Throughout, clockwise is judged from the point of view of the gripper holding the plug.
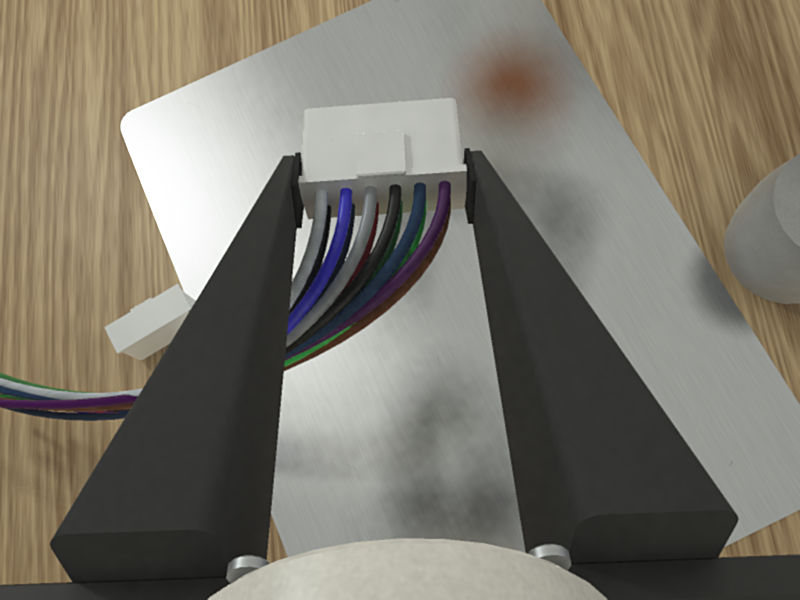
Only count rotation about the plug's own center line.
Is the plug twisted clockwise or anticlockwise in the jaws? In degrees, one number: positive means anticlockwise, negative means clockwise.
4.1

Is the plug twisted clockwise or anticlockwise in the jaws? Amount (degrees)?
4.1° anticlockwise

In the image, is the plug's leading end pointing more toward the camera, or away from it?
Away
